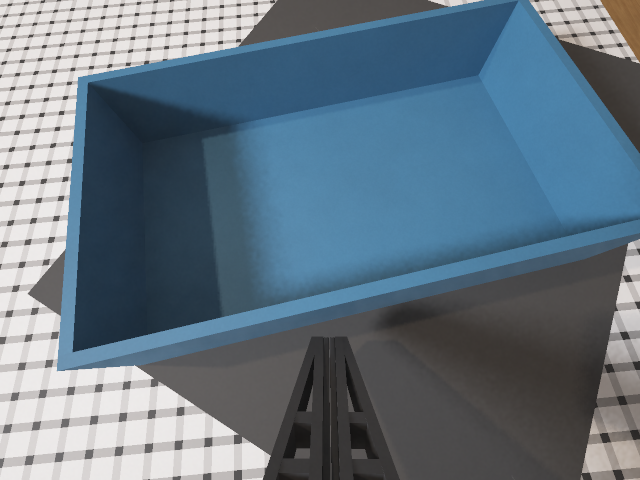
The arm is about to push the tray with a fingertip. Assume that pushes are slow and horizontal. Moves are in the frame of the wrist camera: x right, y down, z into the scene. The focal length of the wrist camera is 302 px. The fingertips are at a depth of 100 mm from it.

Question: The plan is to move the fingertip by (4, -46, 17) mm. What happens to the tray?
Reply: It slides along with almost no turn.

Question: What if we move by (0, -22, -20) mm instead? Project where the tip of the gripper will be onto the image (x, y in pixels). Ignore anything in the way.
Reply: (331, 290)

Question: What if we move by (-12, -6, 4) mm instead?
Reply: (295, 323)

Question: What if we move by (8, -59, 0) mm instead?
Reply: (352, 167)
